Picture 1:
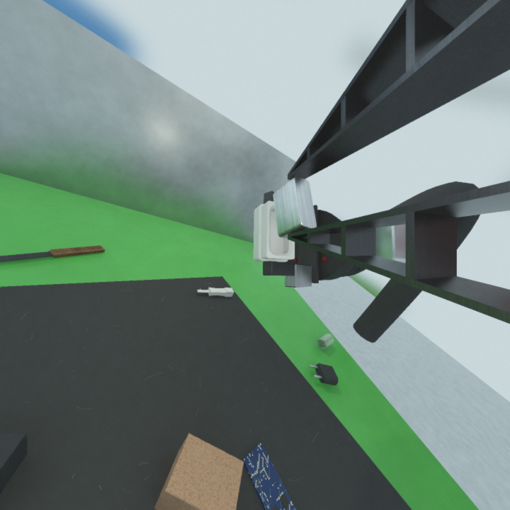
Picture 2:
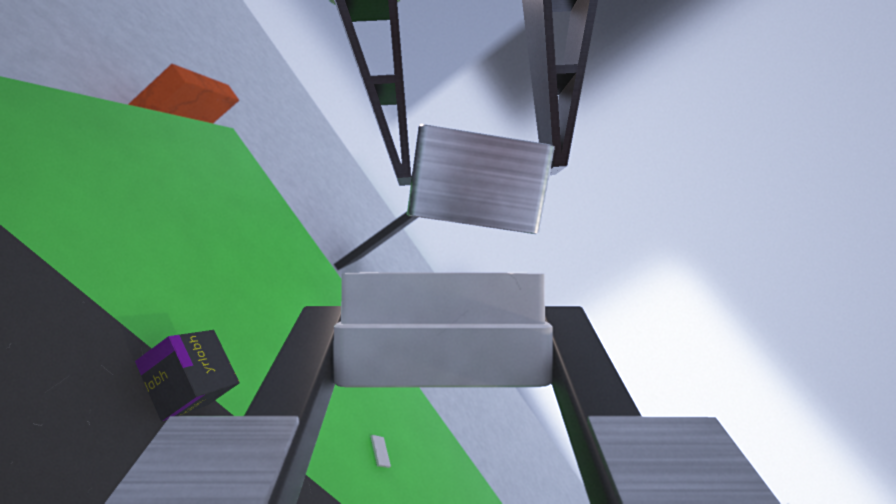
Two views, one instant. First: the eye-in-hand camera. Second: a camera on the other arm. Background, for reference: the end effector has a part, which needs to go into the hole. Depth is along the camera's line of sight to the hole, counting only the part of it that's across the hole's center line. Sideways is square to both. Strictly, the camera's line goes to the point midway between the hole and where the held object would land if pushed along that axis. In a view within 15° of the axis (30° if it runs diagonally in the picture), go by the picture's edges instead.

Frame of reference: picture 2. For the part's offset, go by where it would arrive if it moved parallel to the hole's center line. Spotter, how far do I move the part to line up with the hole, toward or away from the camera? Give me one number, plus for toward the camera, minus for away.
+6.5 mm
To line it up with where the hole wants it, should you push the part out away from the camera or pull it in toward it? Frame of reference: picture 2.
Pull in
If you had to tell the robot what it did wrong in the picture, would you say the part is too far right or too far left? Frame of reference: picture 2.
I'd say it's too far right.
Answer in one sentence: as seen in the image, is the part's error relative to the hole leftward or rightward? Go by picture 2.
Its error is rightward.
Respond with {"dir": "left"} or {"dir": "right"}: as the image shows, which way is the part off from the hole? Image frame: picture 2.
{"dir": "right"}
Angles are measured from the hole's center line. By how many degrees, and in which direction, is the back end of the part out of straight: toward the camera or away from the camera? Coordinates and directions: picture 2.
10°, toward the camera
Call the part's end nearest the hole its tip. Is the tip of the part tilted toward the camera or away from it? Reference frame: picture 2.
away
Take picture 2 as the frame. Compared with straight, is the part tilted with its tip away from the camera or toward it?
It's tilted with its tip away from the camera.
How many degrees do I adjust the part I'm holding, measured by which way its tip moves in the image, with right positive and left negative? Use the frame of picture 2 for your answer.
9°
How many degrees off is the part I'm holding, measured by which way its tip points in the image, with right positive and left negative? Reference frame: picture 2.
-9°
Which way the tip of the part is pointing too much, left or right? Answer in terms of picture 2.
It points too much to the left.
